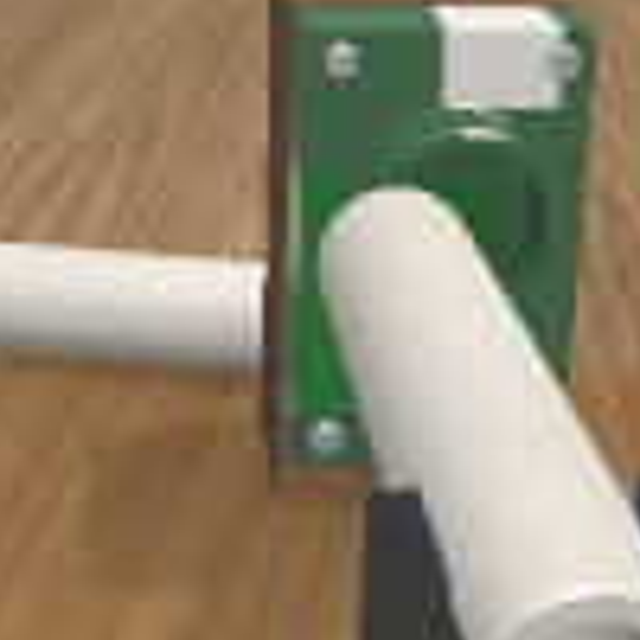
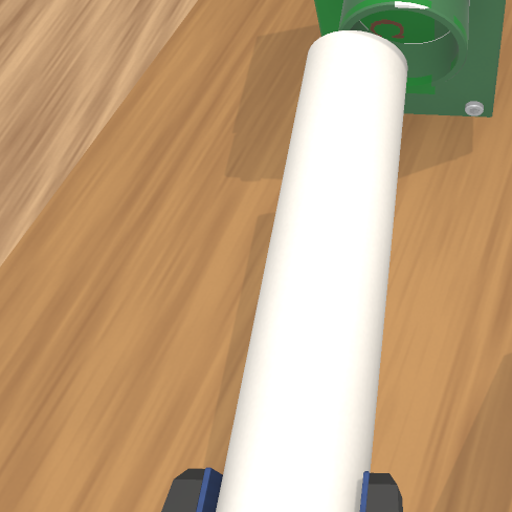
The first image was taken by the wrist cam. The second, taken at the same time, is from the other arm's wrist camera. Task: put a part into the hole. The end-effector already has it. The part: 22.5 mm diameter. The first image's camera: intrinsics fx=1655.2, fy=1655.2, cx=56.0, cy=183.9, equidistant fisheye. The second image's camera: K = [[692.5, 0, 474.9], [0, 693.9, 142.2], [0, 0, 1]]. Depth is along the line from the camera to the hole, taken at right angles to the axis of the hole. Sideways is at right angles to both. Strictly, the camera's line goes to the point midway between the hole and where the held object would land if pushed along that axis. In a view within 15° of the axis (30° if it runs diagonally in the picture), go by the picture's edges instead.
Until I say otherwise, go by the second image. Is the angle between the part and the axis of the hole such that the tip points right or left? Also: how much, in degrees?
0°

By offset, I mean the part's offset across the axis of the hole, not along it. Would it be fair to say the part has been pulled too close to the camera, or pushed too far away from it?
pushed

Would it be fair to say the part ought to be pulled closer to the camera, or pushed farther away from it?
pulled
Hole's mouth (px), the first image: (465, 225)
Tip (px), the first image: (394, 261)
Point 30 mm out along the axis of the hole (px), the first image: (510, 299)
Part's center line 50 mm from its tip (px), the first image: (459, 404)
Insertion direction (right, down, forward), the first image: [0.04, -0.29, 0.96]
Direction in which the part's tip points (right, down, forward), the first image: [0.04, -0.29, 0.96]
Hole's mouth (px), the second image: (402, 50)
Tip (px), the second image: (358, 64)
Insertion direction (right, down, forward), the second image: [0.02, -0.83, 0.56]
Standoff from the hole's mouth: 0.0002 m
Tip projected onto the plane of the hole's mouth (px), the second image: (358, 64)
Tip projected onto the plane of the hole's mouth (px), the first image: (394, 261)
